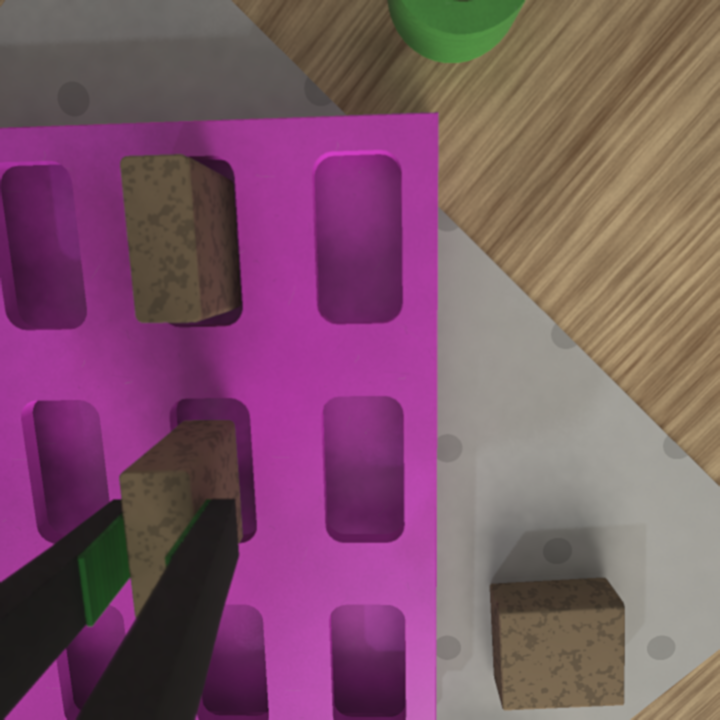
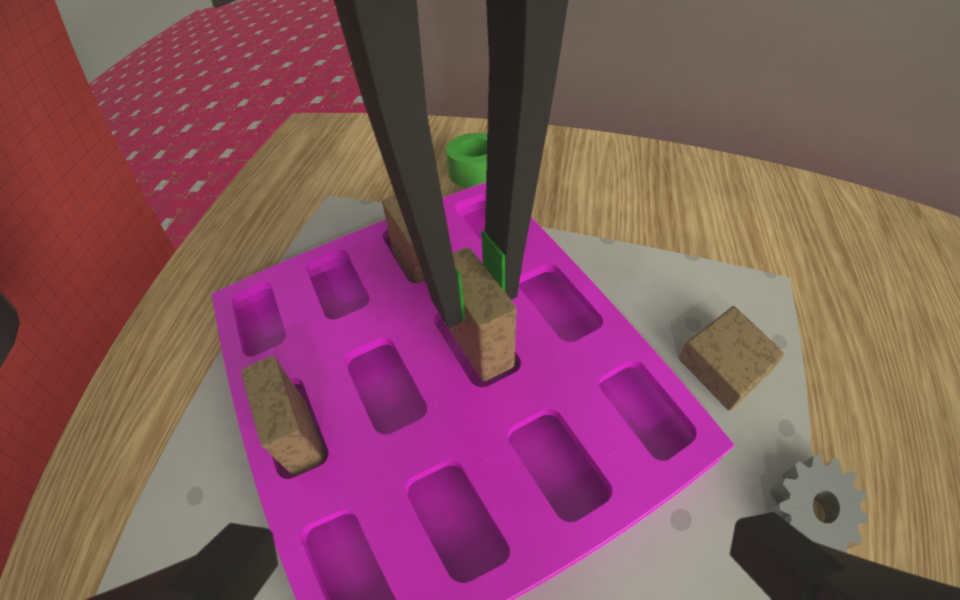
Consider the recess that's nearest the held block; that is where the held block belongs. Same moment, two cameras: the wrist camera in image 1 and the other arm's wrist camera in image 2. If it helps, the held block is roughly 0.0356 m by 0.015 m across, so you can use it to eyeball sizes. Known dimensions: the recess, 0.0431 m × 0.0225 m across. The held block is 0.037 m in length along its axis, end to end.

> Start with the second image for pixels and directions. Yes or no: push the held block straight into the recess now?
Yes. It's lined up and straight, so guide it straight in.

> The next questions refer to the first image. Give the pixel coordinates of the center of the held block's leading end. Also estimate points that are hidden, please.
(212, 481)

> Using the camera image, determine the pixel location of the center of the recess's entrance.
(213, 472)

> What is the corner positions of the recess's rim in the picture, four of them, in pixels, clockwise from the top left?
(167, 398), (248, 397), (258, 543), (181, 543)

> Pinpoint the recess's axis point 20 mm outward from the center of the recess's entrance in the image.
(189, 504)

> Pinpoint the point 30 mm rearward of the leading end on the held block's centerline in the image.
(172, 534)

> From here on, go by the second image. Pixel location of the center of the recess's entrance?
(475, 340)

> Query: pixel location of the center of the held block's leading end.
(477, 342)

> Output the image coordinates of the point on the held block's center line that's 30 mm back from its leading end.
(474, 295)

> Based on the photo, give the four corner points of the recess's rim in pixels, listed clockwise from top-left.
(429, 315), (474, 295), (526, 366), (477, 391)

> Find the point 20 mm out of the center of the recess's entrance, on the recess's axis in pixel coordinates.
(473, 310)

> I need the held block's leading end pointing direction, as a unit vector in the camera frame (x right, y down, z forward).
[0.03, 0.63, 0.77]

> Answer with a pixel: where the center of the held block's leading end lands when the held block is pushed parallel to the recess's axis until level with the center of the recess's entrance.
(477, 343)

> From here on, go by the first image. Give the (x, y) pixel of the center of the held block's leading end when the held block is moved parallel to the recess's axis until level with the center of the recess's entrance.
(213, 479)
